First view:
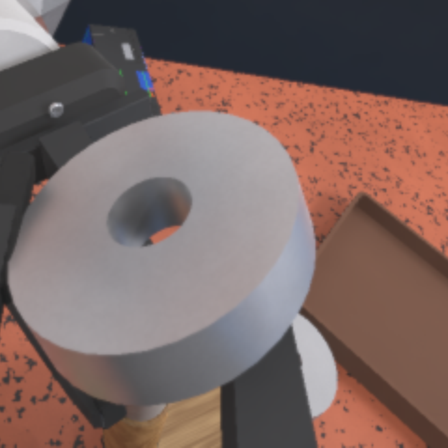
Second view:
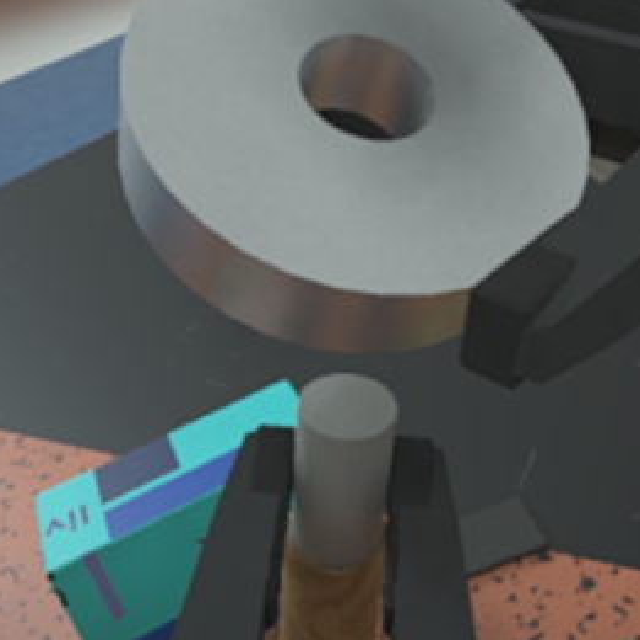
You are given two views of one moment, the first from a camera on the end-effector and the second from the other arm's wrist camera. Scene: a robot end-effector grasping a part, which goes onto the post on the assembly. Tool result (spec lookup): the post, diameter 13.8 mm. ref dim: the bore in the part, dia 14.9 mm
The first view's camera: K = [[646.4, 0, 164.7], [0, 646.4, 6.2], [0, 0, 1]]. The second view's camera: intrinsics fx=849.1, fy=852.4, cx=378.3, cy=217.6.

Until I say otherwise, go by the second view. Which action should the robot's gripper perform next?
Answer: Tilt the part's back end 10.5 deg to the left and 27.2 deg further from the camera, pivoting on its leading end. Move the part 3 mm to the right and 2 mm further from the camera. Then slide it straight on.
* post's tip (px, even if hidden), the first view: [147, 353]
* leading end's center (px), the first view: [172, 259]
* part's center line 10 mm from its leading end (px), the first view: [153, 219]
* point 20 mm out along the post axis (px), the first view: [155, 317]
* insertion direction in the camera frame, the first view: [-0.09, 0.71, 0.70]
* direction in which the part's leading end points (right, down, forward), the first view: [0.32, 0.84, 0.44]
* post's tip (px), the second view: [347, 405]
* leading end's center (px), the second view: [342, 157]
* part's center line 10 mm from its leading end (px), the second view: [363, 99]
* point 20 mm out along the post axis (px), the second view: [358, 281]
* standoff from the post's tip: 38 mm
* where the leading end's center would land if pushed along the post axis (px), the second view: [324, 413]
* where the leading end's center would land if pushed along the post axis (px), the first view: [155, 337]
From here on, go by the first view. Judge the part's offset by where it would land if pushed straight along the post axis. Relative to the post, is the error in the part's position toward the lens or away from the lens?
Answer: Away from the lens
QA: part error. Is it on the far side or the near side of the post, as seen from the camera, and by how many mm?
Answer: Far side, 4 mm
